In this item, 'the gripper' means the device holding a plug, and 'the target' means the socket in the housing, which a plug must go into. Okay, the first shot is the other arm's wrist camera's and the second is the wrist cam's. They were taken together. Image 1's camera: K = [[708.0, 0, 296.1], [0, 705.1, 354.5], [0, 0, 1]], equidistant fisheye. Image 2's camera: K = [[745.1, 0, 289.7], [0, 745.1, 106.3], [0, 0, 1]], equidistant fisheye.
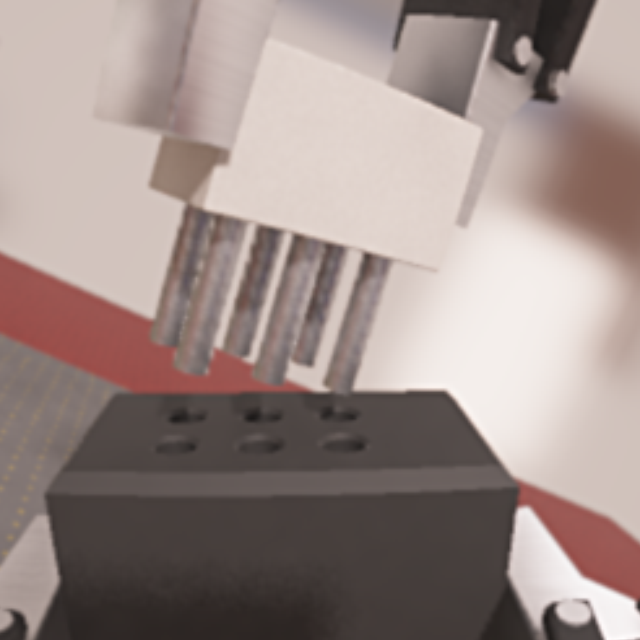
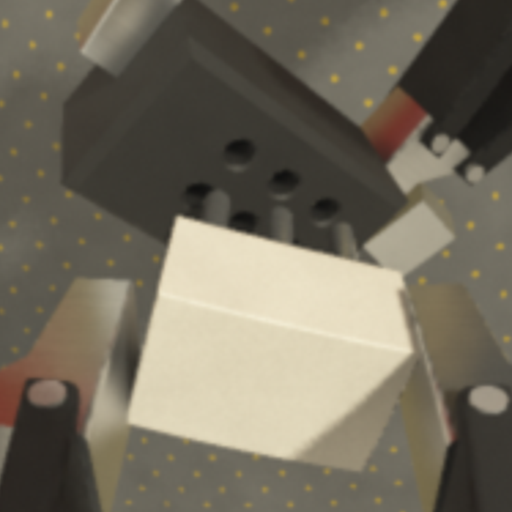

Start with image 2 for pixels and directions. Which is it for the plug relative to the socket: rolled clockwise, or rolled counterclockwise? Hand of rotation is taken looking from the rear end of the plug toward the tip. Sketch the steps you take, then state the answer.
Across its tip, its midline runs from (201, 226) to (338, 261)
Matched to the socket, that would run from (216, 201) to (321, 284)
So it's rolled about 26° counterclockwise
Answer: counterclockwise
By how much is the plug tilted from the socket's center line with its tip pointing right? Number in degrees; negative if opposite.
+10
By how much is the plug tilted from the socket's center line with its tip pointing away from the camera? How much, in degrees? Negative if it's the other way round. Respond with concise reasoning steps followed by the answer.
Tip at (270, 244)
30 mm back along its center line: (269, 338)
If it were straight, that would be at (313, 358)
The difference has a component of 27.9 px closer to the camera
At about 4.05 px/mm, that's 27.9 / 4.05 = 6.9 mm
Its rear end leans asin(6.9 / 30) = 13° that way, so its tip points farther from the camera
Answer: +13
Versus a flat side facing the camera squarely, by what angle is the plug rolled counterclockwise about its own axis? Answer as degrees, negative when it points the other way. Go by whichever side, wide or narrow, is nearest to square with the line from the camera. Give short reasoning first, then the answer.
Across its tip, its midline runs from (201, 226) to (338, 261)
Square to the camera, that would run from (199, 243) to (341, 245)
So it's rolled about 15° clockwise
Answer: -15
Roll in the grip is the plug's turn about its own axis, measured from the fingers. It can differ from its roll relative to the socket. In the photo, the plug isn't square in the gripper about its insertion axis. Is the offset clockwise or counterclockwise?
Clockwise
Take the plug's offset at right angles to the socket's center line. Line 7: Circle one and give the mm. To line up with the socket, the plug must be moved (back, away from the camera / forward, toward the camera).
Forward, toward the camera, 2.4 mm
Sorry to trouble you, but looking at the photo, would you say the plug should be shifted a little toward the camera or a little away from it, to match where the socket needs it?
toward
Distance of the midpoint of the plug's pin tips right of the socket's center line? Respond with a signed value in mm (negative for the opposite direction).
-1.5
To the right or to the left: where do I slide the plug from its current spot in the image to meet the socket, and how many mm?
To the right, 1.5 mm
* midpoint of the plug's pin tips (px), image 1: (251, 365)
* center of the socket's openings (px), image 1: (260, 428)
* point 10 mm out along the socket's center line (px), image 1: (259, 364)
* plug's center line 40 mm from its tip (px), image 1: (327, 104)
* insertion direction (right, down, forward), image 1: [0.01, 0.96, 0.26]
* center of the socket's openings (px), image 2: (263, 205)
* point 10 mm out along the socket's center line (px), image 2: (275, 235)
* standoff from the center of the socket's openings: 9.2 mm
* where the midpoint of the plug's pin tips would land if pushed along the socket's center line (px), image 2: (260, 216)
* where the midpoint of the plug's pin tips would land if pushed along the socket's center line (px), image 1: (252, 422)
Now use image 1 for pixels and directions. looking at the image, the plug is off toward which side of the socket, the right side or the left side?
the left side
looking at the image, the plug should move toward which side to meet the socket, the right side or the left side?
the right side
